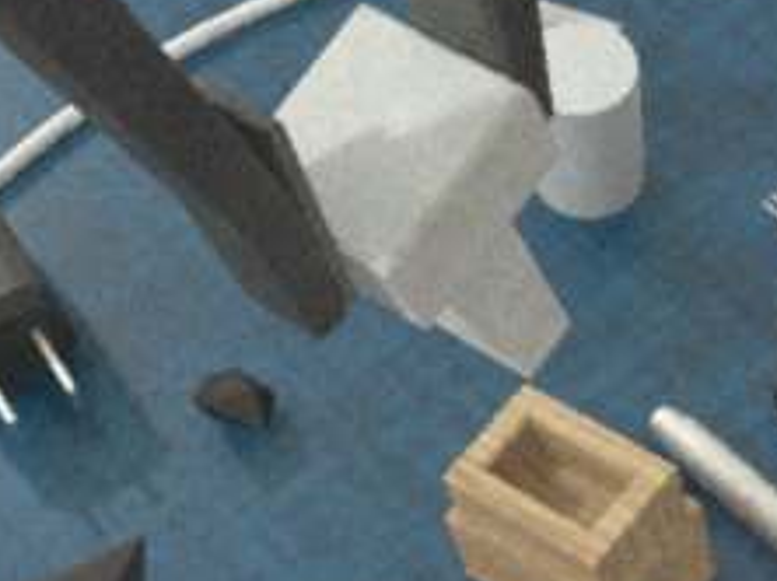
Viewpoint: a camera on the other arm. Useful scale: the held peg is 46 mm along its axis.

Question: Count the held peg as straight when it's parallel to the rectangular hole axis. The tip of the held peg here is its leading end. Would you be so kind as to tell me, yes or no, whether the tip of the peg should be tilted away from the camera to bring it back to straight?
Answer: No

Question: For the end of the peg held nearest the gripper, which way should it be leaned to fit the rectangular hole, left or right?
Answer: right

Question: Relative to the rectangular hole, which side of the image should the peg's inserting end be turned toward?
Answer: Left

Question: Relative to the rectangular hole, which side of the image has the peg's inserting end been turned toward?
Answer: Right

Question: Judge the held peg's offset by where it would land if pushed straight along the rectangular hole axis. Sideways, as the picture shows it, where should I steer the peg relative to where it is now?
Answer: Further right

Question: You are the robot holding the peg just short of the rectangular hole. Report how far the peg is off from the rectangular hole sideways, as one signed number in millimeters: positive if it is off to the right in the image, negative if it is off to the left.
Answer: -2.0 mm

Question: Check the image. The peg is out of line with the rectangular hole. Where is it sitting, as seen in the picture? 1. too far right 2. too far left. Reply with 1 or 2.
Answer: 2

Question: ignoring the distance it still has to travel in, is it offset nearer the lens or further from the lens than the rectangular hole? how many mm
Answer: further from the lens, 2.3 mm

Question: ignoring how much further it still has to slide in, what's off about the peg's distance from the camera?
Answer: it's too far
